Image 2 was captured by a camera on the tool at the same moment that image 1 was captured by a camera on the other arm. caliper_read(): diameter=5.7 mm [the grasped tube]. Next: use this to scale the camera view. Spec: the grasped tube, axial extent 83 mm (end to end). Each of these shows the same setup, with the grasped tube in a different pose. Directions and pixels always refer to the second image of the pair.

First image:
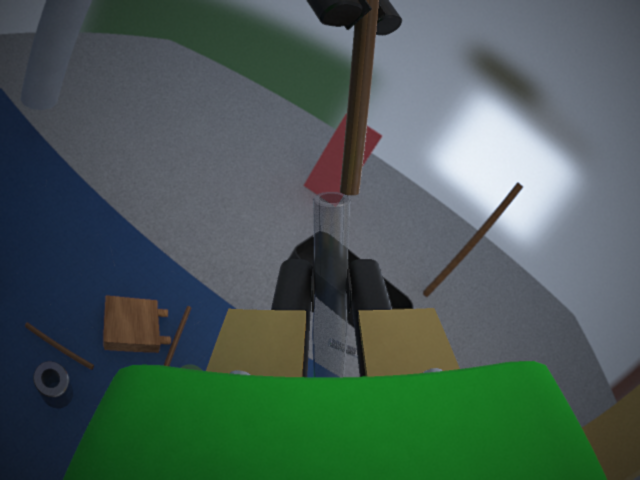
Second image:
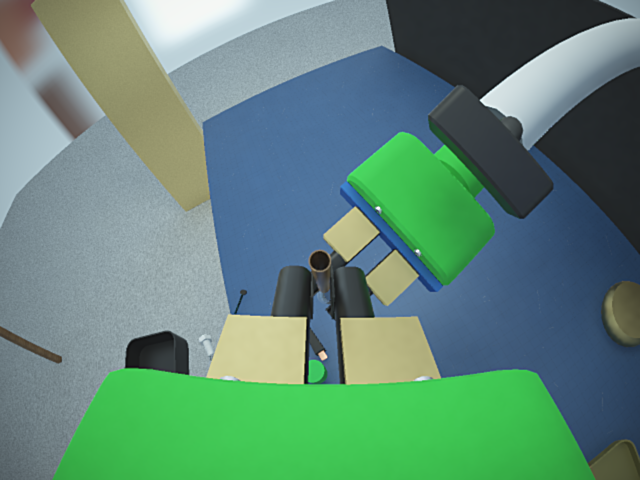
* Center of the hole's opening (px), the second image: (331, 294)
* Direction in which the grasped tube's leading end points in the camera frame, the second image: [0.01, 0.24, 0.97]

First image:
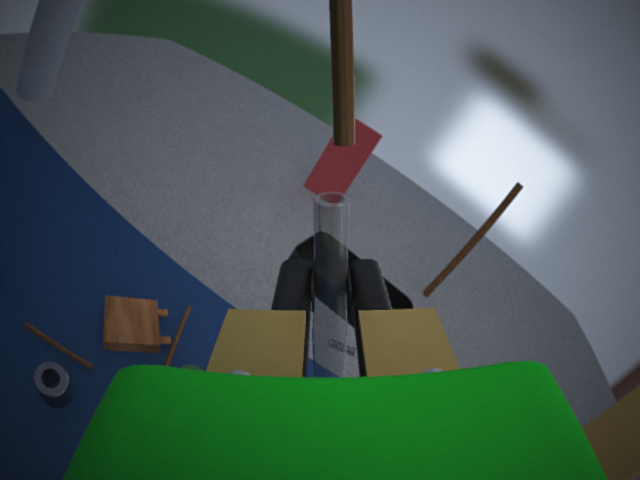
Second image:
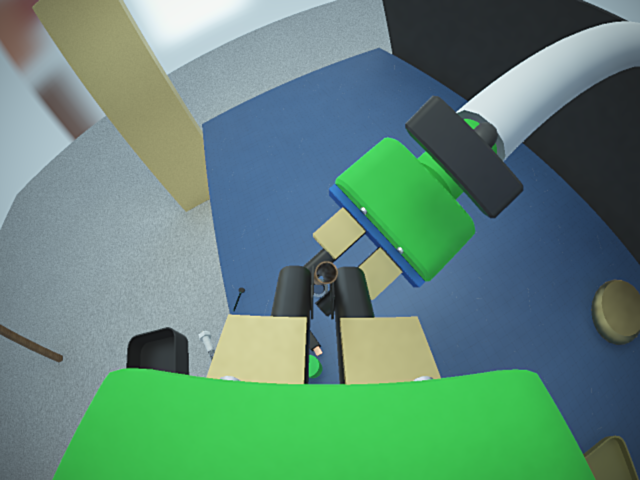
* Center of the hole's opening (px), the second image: (318, 287)
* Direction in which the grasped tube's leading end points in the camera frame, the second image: [-0.04, 0.15, 0.99]

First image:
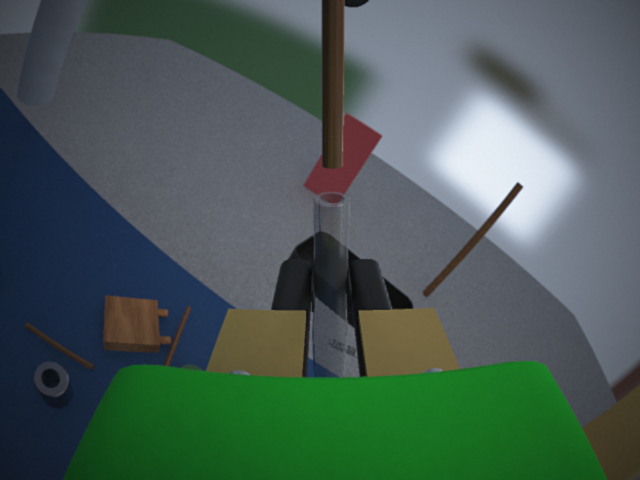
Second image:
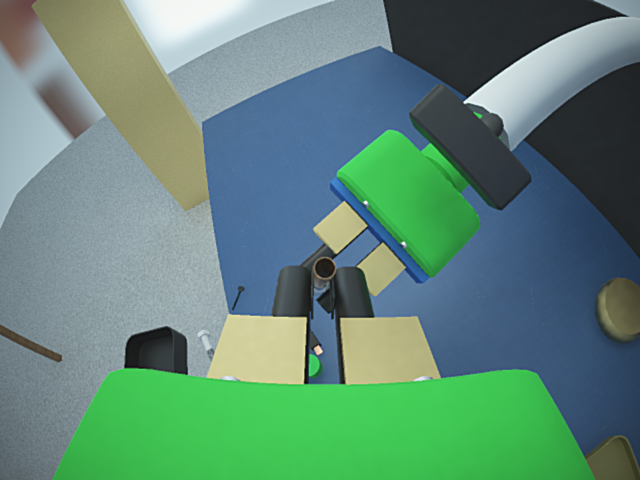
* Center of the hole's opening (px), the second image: (319, 283)
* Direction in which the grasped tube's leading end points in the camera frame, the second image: [-0.03, 0.18, 0.98]

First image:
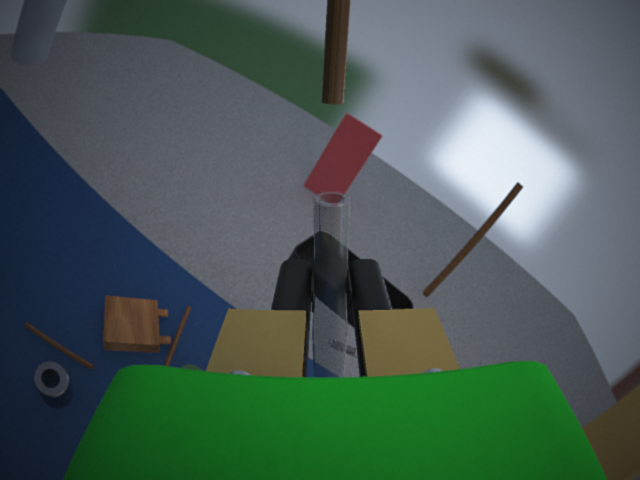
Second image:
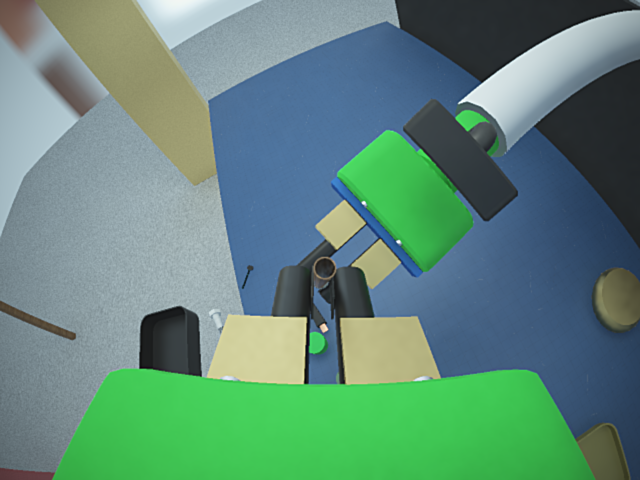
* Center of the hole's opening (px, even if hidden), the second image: (320, 280)
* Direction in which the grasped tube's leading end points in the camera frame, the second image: [-0.03, 0.18, 0.98]

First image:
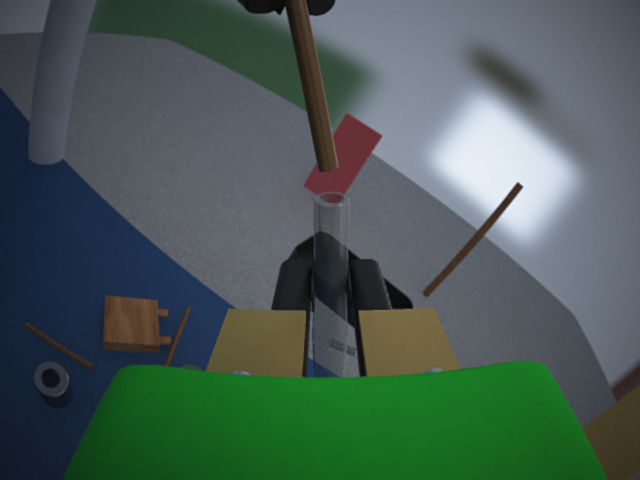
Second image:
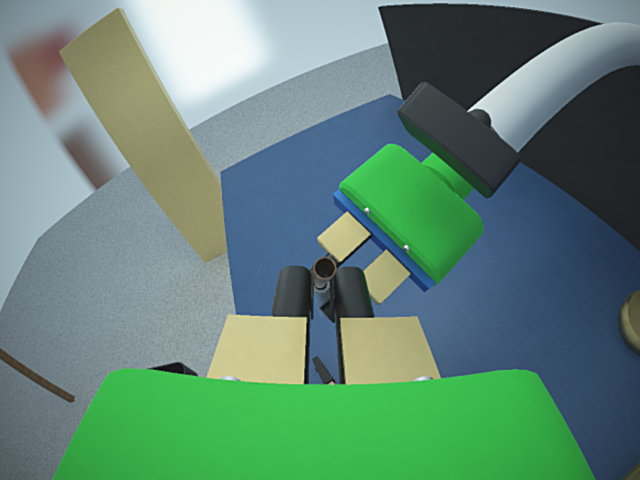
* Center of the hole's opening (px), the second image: (320, 283)
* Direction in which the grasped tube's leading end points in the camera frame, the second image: [-0.03, 0.18, 0.98]

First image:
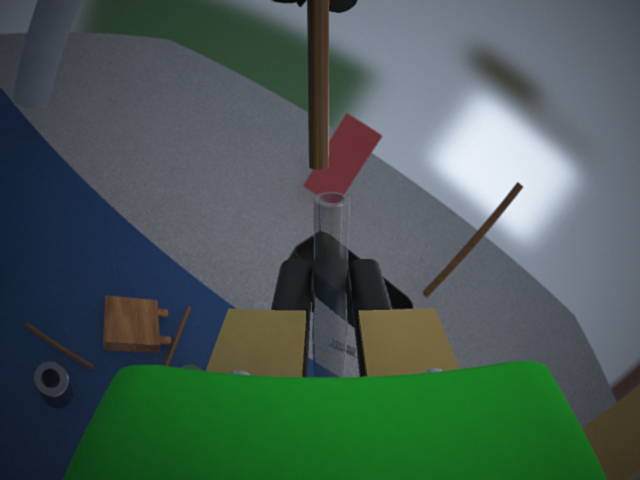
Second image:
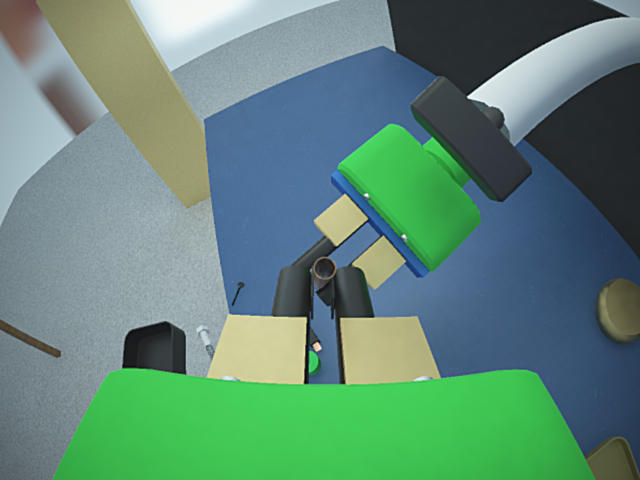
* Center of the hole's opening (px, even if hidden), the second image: (319, 274)
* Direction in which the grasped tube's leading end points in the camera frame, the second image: [-0.03, 0.18, 0.98]
